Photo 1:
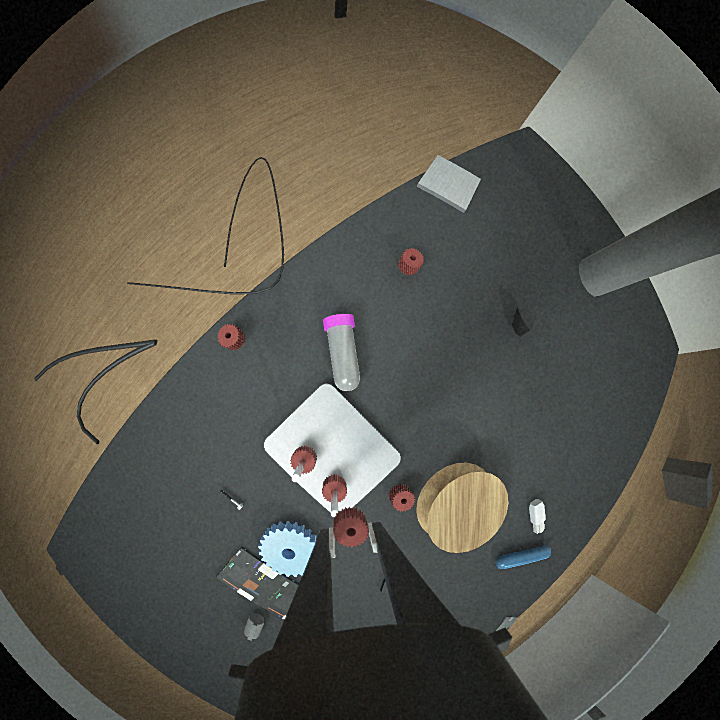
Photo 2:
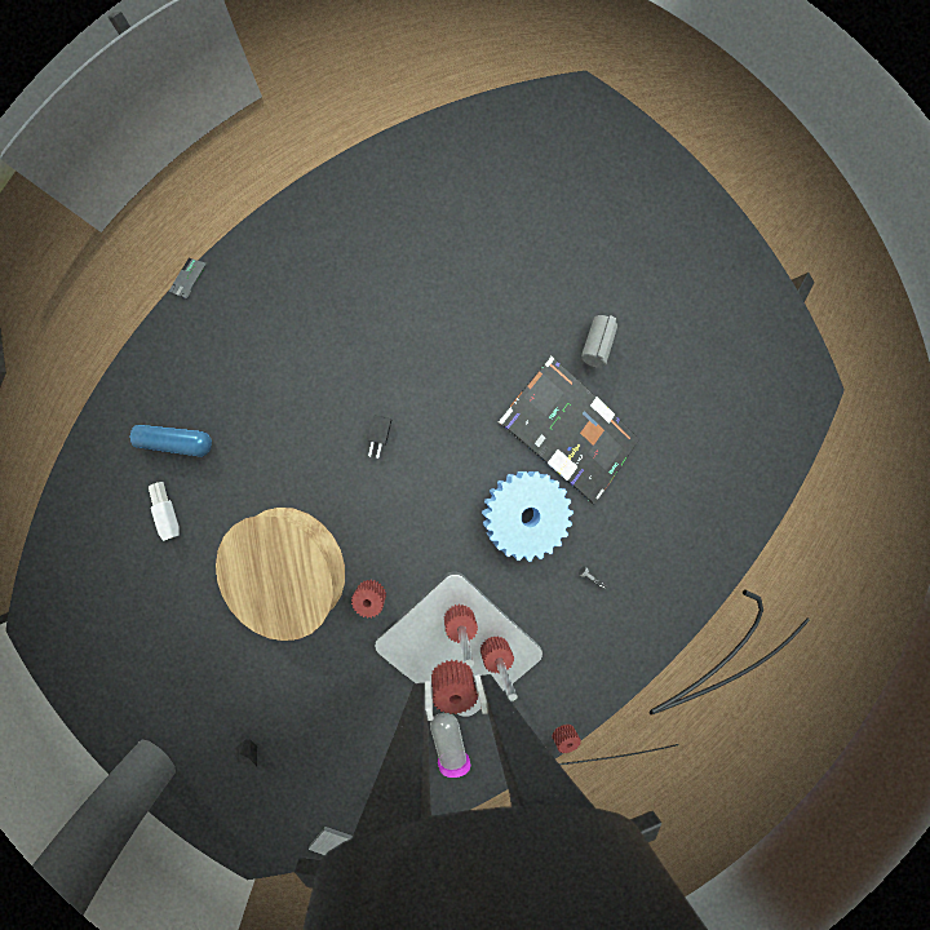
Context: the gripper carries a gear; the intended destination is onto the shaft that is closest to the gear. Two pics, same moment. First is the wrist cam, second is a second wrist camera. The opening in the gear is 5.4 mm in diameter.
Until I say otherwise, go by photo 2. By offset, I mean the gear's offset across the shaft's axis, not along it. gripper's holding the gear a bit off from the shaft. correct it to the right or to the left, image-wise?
to the right
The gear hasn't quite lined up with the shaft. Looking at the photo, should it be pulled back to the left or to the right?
It should be pulled back to the right.
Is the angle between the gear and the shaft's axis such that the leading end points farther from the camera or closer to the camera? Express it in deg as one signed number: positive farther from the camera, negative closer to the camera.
-5
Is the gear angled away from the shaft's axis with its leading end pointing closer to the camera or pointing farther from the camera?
Closer
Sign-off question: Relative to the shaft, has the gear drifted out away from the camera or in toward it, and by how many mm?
In toward the camera, 1.6 mm
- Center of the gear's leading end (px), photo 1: (349, 521)
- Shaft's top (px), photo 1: (334, 513)
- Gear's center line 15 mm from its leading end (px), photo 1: (351, 530)
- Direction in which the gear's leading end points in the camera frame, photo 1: [-0.07, 0.17, 0.98]
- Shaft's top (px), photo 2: (469, 663)
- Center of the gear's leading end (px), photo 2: (452, 675)
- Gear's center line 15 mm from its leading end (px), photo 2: (454, 695)
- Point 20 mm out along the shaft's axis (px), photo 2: (473, 685)
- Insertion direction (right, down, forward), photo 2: [-0.10, -0.04, 0.99]
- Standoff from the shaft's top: 11.0 mm
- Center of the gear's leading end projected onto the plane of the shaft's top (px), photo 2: (450, 663)
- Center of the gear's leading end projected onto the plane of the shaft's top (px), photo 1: (349, 513)
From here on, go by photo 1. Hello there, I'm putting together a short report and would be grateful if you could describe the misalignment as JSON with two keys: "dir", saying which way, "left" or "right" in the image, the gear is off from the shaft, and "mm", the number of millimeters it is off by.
{"dir": "right", "mm": 9.3}
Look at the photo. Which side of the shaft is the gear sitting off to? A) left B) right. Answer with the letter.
B
